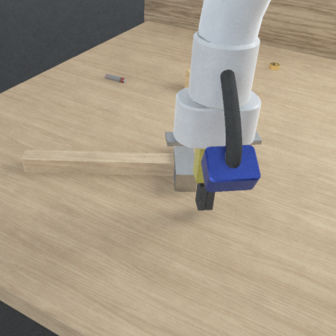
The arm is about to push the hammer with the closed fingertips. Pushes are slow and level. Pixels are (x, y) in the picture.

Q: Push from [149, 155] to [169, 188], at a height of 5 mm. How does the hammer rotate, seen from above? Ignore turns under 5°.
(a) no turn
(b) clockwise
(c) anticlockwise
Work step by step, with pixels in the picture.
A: In the picture, it goes mostly down.
The center of mass is at [174, 164]. Projected to the push's height, it's at [173, 169].
The push's line passes left of the center of mass.
Pushing down, left of the center of mass, turns it counterclockwise.
Answer: c
